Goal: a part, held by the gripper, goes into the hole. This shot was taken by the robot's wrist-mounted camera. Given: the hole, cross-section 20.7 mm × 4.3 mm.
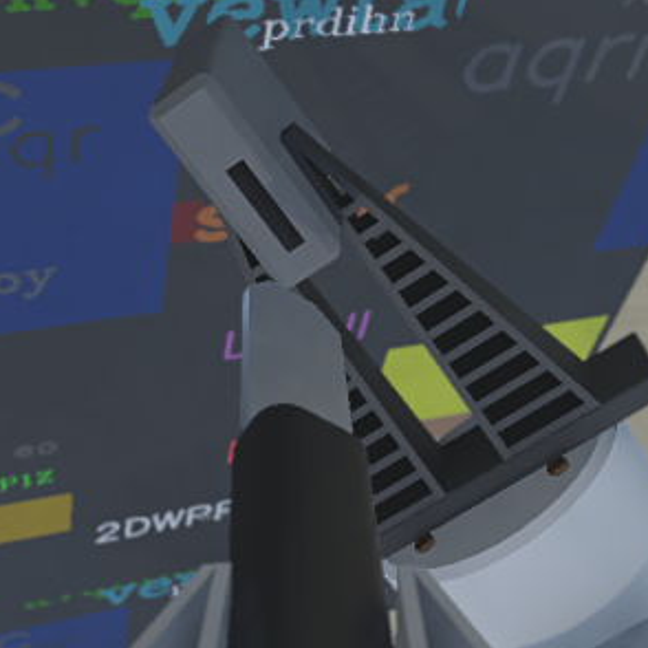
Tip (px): (291, 294)
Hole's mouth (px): (265, 206)
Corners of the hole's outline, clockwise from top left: (225, 171), (242, 158), (305, 241), (288, 253)
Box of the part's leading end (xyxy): [267, 280, 314, 308]
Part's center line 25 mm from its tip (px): (294, 362)
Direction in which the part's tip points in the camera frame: [-0.04, -0.45, 0.89]
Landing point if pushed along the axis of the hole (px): (294, 244)
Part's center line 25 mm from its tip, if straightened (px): (287, 355)
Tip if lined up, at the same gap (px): (259, 253)

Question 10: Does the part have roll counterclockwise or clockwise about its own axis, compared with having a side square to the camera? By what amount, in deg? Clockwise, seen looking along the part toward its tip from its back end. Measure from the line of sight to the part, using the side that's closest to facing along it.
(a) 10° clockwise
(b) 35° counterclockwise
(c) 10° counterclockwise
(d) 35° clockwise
d

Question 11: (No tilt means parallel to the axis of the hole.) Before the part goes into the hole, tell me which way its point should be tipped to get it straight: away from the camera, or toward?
Away

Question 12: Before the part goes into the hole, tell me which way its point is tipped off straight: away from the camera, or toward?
Toward

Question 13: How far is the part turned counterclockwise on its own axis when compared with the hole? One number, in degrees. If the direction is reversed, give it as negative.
22

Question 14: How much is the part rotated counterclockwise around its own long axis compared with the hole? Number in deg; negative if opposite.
22

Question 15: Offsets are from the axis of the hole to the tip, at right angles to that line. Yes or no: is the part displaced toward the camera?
No

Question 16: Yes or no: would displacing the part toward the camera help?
Yes

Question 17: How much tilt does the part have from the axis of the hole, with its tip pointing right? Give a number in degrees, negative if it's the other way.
-3

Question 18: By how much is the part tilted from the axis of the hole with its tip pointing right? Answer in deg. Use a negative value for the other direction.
-3
